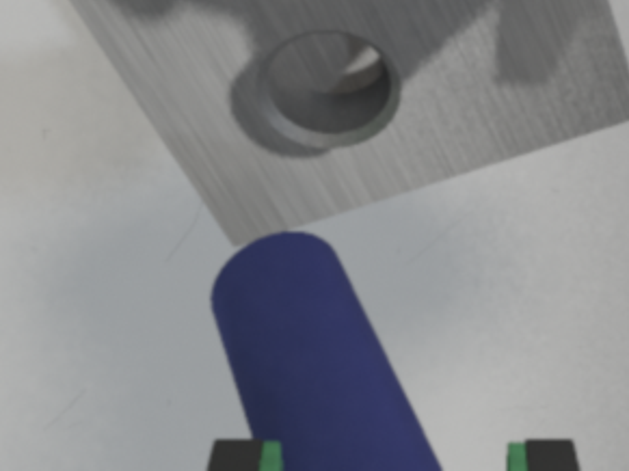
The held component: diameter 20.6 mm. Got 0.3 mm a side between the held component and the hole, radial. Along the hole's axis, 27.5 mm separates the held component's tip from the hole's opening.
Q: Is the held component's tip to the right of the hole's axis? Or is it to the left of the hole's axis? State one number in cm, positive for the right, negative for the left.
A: -0.5
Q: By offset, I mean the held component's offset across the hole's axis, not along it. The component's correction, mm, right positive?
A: 5 mm
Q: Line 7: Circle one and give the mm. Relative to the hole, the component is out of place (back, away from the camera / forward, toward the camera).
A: Back, away from the camera, 16 mm
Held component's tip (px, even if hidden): (273, 278)
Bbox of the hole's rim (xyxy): [266, 39, 390, 140]
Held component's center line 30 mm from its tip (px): (333, 426)
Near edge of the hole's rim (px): (335, 39)
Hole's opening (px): (328, 91)
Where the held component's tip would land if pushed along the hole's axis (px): (290, 162)
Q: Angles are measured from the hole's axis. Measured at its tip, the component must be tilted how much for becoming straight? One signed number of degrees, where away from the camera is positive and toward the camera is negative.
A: -7.0°
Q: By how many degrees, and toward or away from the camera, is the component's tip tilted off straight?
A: 7.0 degrees, away from the camera.
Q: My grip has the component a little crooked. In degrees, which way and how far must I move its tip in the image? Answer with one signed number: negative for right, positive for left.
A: -20.5°
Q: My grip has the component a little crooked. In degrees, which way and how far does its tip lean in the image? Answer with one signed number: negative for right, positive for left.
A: 20.5°
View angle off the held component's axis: 42.8°
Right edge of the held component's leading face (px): (325, 271)
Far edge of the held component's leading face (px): (271, 321)
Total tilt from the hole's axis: 21.6°
